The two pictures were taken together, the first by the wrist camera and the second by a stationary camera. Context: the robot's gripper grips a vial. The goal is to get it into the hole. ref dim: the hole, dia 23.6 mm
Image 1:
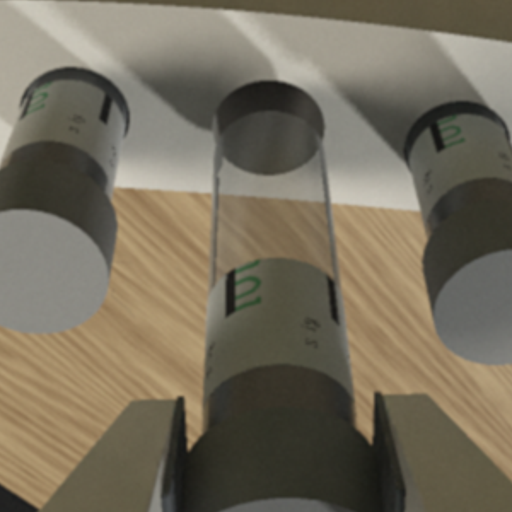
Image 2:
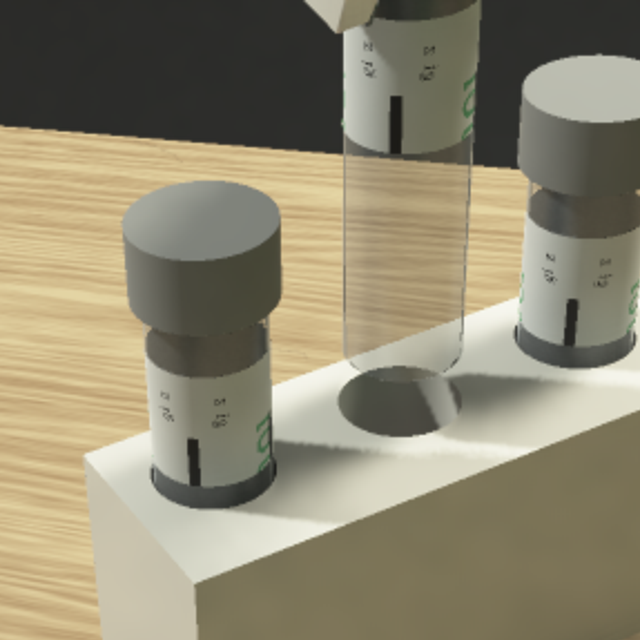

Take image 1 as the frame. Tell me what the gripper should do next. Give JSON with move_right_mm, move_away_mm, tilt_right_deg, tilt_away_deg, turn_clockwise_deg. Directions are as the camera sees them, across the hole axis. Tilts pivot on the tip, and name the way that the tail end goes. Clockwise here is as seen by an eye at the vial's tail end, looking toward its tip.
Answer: {"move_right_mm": 0.1, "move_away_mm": 0.2, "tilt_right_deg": 0, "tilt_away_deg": 0, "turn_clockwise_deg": 0}
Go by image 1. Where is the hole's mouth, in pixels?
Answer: [268, 129]
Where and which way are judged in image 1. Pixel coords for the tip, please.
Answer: [269, 156]
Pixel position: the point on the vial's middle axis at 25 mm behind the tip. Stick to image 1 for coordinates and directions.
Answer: [272, 229]
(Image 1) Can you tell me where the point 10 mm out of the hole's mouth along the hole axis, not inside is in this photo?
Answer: [269, 153]
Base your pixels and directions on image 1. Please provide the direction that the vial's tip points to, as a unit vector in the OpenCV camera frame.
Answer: [0.00, -0.71, 0.71]
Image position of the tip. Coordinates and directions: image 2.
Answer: [402, 351]
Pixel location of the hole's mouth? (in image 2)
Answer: [399, 400]
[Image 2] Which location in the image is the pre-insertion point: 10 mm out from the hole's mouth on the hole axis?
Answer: [400, 357]
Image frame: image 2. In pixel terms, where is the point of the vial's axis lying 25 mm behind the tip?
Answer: [405, 236]
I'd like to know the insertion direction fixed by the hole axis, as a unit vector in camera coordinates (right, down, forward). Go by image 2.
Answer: [0.10, 0.77, 0.63]
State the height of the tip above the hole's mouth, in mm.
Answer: 11.4
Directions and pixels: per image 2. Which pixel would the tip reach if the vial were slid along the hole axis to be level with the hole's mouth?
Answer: [400, 401]
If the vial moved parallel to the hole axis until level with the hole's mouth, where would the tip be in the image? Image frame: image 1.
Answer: [268, 128]
